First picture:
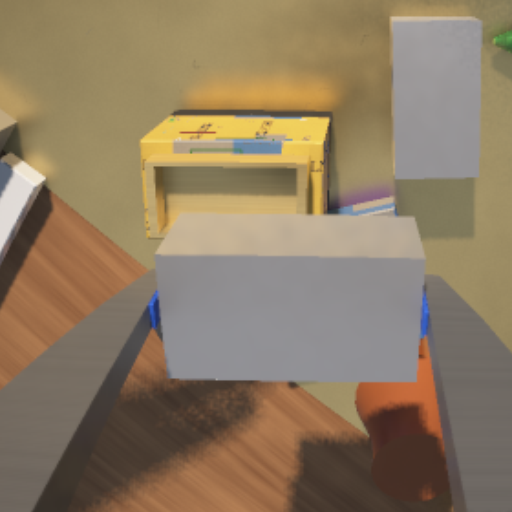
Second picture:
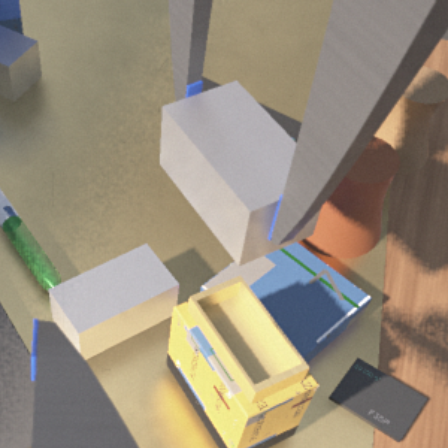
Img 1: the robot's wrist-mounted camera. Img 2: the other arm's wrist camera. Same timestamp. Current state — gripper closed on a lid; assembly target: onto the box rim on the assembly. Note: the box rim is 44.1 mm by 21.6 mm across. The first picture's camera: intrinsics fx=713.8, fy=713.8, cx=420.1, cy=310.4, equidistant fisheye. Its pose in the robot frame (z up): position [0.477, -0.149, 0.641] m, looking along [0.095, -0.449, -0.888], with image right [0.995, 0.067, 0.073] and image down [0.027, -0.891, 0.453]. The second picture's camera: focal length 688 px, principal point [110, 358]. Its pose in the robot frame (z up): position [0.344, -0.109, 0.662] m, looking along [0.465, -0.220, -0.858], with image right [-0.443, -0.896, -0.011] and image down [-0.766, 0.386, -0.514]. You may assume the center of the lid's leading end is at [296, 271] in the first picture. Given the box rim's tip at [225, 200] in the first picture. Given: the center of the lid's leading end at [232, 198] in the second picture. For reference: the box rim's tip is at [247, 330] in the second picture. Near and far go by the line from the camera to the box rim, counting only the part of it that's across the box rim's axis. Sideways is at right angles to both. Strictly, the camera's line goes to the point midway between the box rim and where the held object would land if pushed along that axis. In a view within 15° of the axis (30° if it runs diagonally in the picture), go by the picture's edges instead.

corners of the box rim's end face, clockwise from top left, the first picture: [144, 162], [307, 163], [306, 240], [149, 237]
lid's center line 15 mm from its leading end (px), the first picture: [291, 303]
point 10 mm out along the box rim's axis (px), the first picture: [218, 213]
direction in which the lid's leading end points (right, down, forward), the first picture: [-0.10, -0.45, 0.89]
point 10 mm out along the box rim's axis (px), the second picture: [252, 314]
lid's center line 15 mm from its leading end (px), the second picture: [239, 161]
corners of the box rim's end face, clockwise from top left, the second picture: [189, 296], [240, 275], [309, 367], [255, 392]
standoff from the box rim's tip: 43.1 mm
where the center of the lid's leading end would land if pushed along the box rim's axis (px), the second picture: [216, 282]
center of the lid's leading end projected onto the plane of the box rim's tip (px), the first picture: [310, 206]

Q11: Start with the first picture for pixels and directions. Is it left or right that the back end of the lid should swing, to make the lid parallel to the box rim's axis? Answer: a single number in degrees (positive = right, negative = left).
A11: -1

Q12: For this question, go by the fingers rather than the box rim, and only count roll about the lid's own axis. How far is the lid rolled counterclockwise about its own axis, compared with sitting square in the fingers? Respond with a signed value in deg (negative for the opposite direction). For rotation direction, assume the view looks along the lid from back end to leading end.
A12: 0
